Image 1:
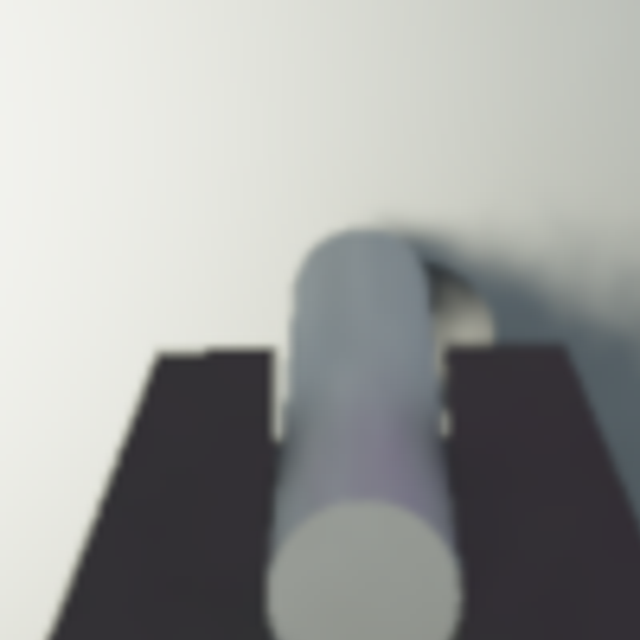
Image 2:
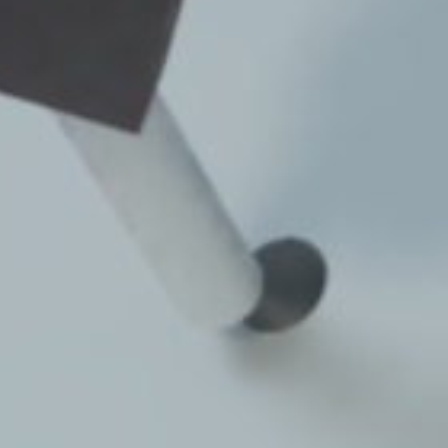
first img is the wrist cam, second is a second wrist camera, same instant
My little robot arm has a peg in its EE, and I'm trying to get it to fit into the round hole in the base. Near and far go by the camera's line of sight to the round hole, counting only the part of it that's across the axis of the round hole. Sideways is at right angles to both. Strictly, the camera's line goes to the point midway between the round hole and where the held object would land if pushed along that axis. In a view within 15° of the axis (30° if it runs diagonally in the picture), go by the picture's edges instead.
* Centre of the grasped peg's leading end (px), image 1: (359, 295)
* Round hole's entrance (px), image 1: (414, 339)
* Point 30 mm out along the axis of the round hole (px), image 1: (345, 424)
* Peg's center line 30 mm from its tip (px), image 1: (362, 519)
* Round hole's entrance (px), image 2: (278, 284)
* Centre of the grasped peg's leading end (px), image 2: (218, 288)
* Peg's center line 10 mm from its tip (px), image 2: (145, 168)
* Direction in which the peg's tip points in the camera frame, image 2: [0.37, 0.64, 0.68]
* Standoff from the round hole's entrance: 2.5 mm
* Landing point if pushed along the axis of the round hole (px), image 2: (241, 313)
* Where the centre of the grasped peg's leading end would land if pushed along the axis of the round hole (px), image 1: (365, 290)
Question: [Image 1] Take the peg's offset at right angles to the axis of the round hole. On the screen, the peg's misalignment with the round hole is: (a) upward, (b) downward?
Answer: (a) upward
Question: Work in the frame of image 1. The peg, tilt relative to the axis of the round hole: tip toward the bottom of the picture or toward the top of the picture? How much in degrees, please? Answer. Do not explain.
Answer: Up, 7°
